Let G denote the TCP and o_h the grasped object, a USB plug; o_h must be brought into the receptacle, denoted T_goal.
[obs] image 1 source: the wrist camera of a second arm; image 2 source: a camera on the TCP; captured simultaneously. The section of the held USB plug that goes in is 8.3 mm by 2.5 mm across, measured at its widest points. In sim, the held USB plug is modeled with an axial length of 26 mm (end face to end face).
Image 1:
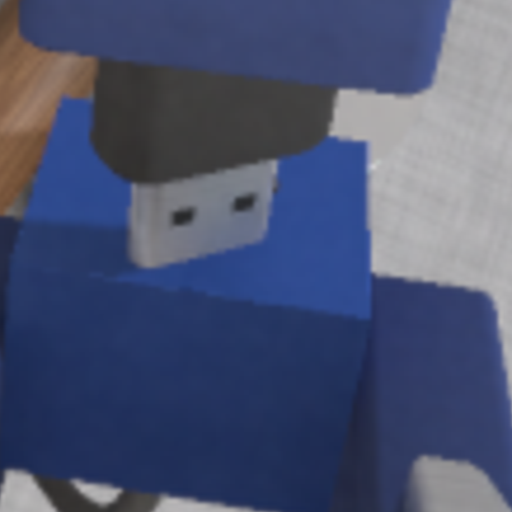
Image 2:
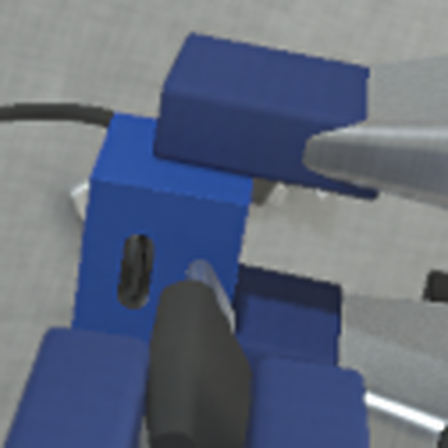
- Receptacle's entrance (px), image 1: (204, 174)
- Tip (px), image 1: (196, 243)
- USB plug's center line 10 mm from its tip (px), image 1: (217, 92)
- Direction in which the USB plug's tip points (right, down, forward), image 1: [-0.09, 0.87, 0.48]
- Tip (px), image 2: (211, 292)
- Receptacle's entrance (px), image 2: (135, 272)
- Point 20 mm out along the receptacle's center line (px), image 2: (103, 400)
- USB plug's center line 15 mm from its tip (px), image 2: (199, 388)
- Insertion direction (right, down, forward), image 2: [0.09, -0.37, 0.93]
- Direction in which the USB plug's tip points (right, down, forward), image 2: [0.09, -0.37, 0.93]
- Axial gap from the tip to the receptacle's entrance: 1.4 mm
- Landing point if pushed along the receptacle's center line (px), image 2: (212, 284)
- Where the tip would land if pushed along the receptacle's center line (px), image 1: (193, 263)
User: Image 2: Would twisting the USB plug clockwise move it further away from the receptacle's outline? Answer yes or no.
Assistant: No
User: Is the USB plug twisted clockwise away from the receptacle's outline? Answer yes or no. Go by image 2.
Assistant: No
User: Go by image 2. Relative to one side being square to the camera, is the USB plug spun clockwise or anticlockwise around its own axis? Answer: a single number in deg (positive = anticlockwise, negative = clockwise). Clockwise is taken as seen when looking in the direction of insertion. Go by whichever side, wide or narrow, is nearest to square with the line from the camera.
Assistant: 30
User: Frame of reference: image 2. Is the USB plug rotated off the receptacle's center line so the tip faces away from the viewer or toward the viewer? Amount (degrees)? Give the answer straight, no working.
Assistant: 0 degrees
